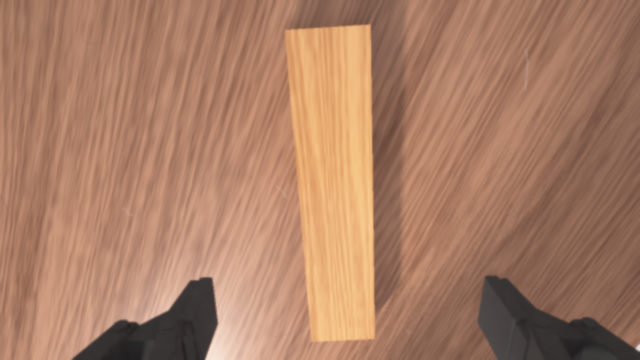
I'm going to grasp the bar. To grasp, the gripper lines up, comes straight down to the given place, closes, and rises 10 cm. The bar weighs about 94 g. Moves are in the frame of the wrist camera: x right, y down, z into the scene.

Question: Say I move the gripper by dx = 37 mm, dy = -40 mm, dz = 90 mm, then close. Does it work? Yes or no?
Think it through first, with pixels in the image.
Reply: Open fingertips: (314, 191) and (479, 190)
Their height above the table: 4 mm
Way in: a finger hits the bar at (307, 216).
Answer: No
